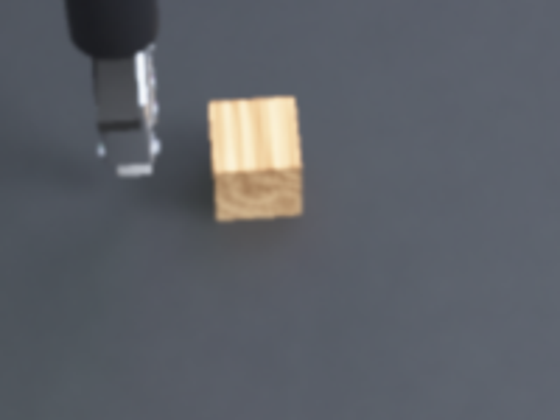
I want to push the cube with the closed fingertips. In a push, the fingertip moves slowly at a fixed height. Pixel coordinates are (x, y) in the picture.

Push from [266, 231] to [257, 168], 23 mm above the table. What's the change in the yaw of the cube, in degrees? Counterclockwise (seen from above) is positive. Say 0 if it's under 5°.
0
